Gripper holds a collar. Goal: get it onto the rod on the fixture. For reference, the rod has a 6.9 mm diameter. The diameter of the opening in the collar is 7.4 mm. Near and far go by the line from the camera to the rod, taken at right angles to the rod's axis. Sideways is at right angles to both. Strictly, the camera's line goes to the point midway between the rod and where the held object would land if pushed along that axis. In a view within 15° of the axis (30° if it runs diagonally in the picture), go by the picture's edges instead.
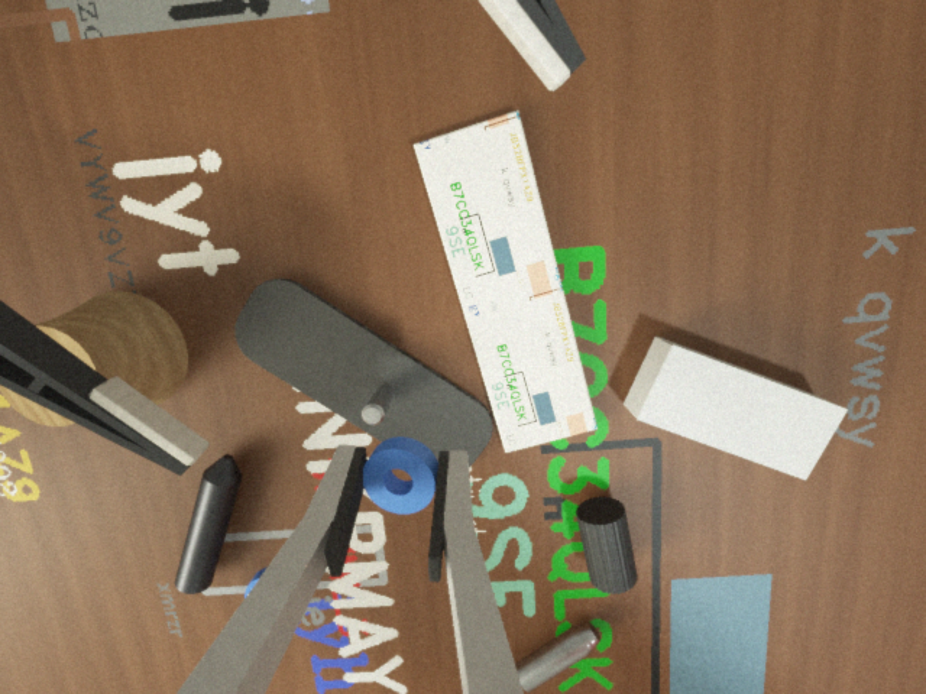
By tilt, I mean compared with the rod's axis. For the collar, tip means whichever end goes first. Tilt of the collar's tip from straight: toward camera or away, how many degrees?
Toward, 7.4°
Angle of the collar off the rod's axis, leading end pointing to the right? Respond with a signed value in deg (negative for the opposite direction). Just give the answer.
4.5
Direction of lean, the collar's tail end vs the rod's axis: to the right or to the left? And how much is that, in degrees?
4.5° left
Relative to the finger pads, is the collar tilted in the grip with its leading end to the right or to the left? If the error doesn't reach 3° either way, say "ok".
right
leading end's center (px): [405, 468]
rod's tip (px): [372, 415]
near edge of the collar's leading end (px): [417, 440]
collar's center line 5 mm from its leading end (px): [399, 479]
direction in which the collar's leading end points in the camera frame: [0.15, -0.30, 0.94]
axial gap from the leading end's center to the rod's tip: 0.0216 m
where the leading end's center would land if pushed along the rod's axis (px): [415, 433]
